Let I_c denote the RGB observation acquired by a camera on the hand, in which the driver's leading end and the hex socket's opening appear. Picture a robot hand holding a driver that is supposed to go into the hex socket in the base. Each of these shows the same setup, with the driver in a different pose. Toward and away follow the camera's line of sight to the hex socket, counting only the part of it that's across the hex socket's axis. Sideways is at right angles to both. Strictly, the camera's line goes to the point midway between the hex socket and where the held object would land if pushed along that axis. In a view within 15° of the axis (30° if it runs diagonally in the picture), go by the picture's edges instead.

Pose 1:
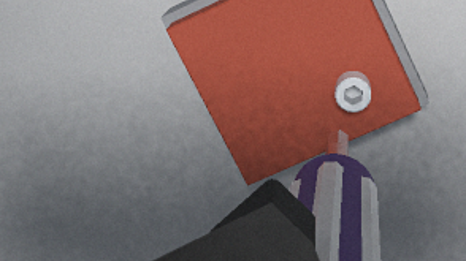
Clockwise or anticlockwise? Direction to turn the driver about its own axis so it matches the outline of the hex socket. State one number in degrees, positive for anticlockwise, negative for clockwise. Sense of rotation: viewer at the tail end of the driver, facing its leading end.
-1

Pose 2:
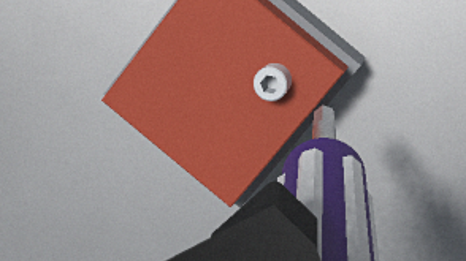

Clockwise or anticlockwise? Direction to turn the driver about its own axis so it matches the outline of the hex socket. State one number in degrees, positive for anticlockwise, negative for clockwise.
+12

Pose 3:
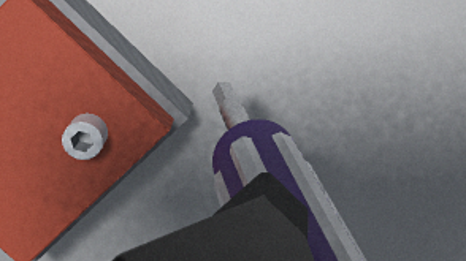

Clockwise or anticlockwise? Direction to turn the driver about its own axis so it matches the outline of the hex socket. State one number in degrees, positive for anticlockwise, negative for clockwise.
-11

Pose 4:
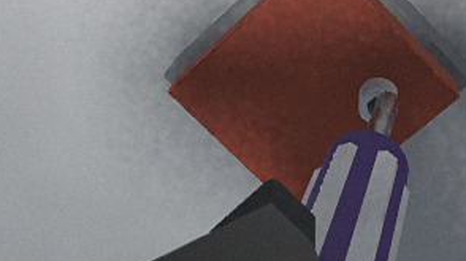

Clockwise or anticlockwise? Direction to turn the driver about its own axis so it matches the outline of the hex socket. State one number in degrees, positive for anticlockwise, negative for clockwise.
0

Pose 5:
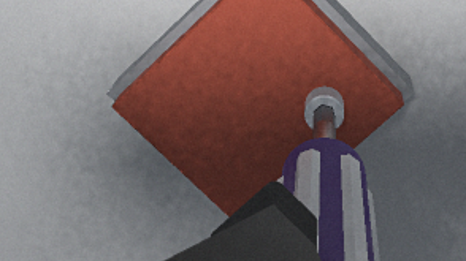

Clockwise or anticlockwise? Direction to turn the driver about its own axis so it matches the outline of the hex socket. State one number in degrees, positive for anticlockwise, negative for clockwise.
0

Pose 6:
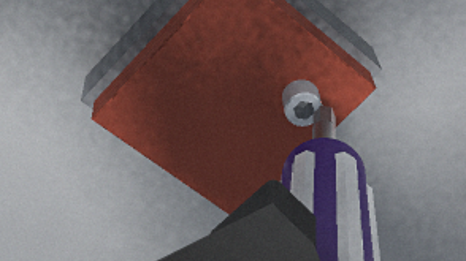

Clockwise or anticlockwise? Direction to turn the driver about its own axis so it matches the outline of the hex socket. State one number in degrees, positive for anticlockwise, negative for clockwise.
-4

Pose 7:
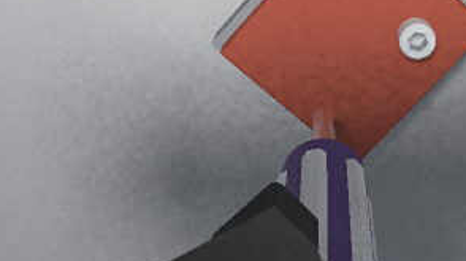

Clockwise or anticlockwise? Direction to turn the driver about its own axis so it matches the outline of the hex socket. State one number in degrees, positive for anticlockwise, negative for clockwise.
+14

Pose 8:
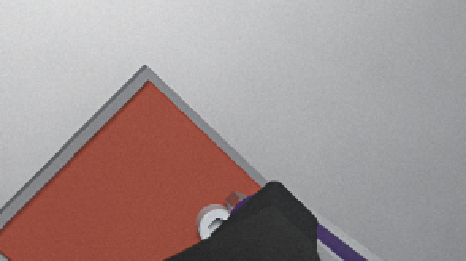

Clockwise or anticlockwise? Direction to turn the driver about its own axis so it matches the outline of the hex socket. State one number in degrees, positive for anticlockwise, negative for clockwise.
0
